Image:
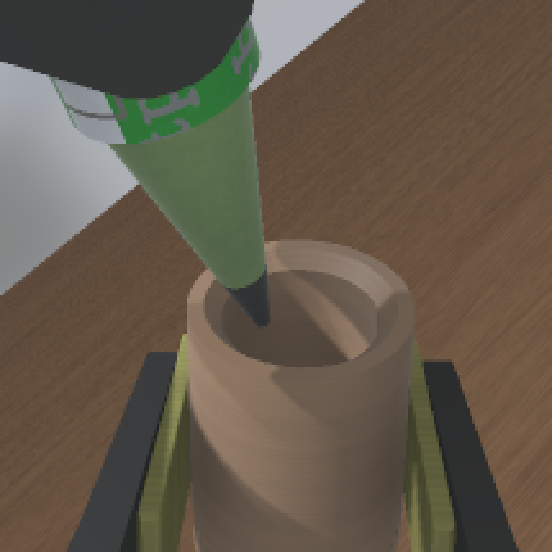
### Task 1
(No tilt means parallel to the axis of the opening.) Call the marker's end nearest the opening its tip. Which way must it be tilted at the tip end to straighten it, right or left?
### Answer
left
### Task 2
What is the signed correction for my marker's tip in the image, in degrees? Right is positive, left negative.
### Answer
-15°
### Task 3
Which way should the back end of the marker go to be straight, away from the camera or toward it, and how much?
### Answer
Away from the camera, 14 degrees.
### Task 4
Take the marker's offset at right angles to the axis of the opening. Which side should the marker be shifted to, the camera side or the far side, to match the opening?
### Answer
The far side, 6 mm.
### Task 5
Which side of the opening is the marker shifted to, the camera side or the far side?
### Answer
The camera side, 6 mm.
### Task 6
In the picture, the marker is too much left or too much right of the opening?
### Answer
Too much left
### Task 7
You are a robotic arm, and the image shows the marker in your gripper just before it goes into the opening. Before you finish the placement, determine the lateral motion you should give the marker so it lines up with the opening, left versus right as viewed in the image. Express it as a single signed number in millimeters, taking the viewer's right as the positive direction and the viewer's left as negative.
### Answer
+4 mm
